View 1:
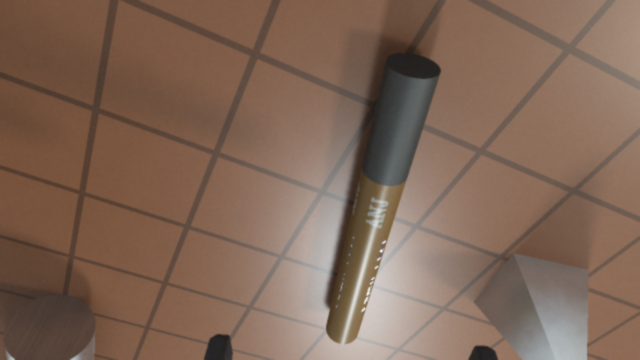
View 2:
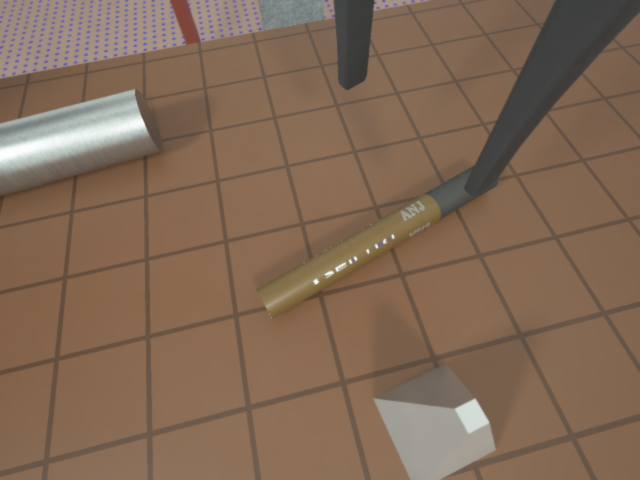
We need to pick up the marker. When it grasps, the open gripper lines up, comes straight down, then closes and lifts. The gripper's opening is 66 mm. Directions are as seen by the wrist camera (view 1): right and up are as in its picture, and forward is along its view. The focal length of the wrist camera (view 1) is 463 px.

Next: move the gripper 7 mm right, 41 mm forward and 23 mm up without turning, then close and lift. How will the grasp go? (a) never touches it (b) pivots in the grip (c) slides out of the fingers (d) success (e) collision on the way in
a

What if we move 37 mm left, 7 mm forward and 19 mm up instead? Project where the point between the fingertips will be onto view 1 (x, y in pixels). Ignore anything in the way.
(223, 275)

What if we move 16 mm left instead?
(292, 350)

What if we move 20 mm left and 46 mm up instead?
(279, 185)
